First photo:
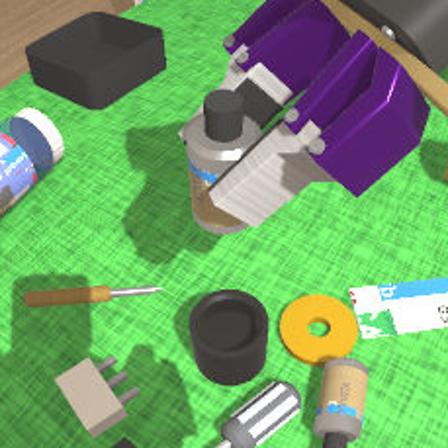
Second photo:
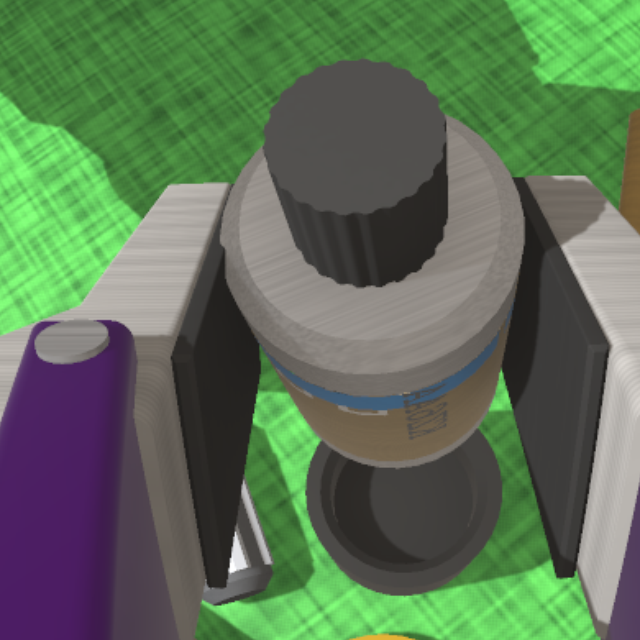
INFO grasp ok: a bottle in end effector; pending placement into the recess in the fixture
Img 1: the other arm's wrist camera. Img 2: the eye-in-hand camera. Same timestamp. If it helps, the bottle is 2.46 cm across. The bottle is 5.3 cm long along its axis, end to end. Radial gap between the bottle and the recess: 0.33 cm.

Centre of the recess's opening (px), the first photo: (228,322)
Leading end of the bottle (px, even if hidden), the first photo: (225,212)
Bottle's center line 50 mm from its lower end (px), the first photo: (223,107)
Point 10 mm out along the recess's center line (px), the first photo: (228,311)
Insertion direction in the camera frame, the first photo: [0.01, 0.62, 0.79]
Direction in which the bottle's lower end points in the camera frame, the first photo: [-0.01, 0.58, 0.81]
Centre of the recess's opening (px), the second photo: (404,489)
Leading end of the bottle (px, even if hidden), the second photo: (395,370)
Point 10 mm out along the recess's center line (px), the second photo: (404,481)
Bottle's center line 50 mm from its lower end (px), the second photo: (358,154)
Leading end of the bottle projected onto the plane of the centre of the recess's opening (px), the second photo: (394,489)
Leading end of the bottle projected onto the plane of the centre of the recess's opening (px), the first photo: (230,325)
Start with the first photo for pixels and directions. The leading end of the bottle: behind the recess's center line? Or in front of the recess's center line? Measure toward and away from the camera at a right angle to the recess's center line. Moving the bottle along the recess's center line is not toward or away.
In front
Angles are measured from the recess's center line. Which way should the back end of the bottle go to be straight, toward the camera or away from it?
Away from the camera, by 3°.
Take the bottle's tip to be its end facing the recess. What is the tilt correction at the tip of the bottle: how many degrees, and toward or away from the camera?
3° toward the camera
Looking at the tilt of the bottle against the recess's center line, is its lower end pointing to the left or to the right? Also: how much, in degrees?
Left, 1°
